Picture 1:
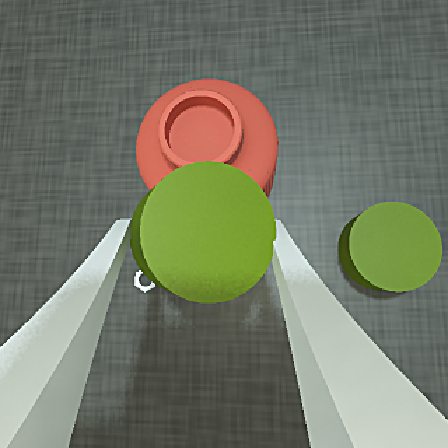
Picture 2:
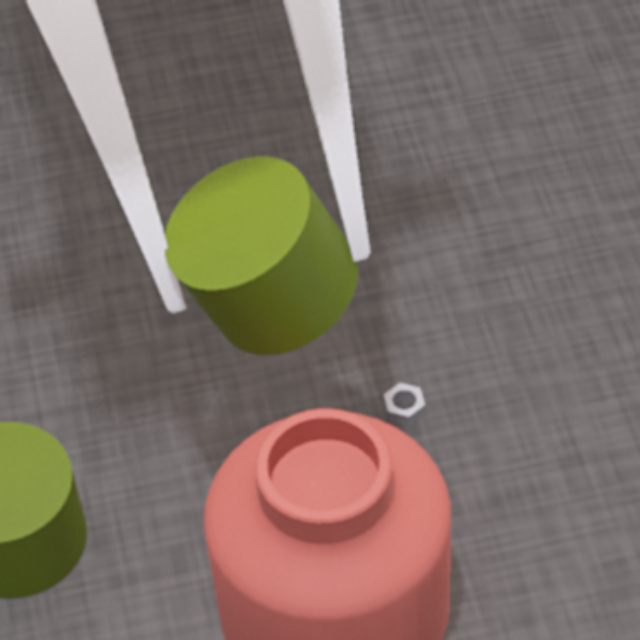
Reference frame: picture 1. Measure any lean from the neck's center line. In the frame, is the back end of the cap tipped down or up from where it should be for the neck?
down
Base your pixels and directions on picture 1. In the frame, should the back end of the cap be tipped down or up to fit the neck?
up
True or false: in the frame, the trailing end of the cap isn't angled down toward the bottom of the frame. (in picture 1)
False
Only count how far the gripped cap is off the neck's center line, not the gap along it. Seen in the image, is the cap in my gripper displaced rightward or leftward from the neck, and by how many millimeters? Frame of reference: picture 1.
Leftward, 2 mm
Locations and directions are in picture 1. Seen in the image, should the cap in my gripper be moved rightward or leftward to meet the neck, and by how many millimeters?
Rightward, 2 mm
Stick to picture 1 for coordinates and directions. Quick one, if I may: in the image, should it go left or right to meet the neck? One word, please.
right
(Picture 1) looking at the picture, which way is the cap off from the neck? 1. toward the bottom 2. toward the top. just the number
1
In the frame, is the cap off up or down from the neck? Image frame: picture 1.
down
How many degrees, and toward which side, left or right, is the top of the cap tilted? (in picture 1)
21.2 degrees, right
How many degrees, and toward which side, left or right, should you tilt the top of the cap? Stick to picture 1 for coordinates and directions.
21.2 degrees, left
